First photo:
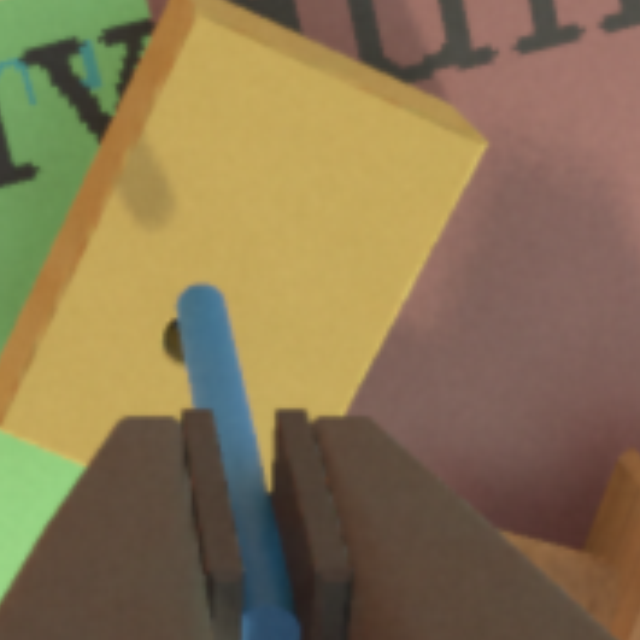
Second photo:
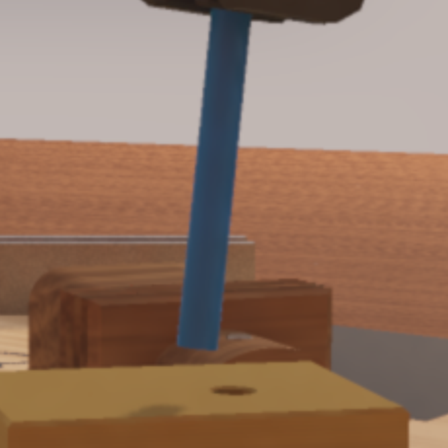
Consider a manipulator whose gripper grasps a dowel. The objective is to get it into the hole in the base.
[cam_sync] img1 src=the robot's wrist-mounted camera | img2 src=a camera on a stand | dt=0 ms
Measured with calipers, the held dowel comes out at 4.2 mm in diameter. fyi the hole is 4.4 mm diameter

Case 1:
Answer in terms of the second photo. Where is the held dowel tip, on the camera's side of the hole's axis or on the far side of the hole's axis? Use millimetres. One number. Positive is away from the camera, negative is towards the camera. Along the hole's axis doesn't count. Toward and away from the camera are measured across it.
-2.5
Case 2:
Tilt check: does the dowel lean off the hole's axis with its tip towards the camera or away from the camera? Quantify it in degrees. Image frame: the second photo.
towards, 3.9°
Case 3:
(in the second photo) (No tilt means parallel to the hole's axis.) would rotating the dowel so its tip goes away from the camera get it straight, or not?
yes
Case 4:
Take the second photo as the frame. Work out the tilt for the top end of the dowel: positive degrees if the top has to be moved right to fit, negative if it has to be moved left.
-5.1°
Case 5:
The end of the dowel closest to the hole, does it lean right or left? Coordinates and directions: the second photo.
It leans left.
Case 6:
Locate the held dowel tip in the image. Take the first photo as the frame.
(200, 306)
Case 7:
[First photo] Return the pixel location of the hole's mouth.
(187, 339)
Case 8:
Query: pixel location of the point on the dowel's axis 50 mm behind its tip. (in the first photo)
(263, 617)
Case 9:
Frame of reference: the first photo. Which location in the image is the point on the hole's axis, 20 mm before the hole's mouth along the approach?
(209, 416)
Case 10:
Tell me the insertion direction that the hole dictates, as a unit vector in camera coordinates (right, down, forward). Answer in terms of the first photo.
[-0.01, -0.32, 0.95]
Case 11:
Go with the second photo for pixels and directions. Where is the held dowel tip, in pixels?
(197, 347)
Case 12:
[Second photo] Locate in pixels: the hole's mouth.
(232, 390)
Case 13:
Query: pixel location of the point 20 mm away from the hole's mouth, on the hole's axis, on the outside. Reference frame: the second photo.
(235, 196)
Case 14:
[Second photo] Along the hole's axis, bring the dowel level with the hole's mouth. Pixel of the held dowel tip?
(196, 394)
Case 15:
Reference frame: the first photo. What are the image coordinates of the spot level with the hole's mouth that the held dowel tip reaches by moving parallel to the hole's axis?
(195, 290)
